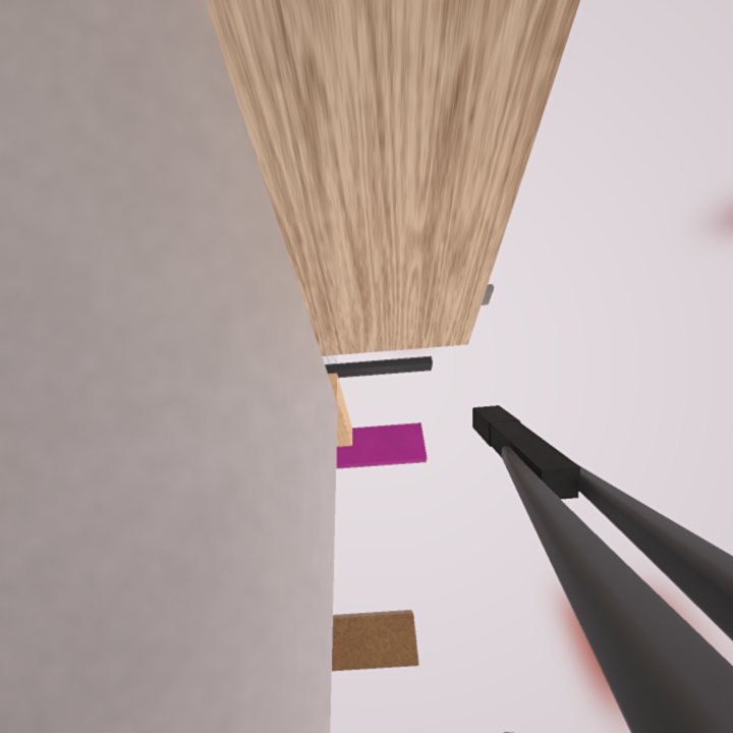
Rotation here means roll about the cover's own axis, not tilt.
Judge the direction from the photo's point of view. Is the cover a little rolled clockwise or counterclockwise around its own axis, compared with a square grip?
Counterclockwise
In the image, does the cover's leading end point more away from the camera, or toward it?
Away
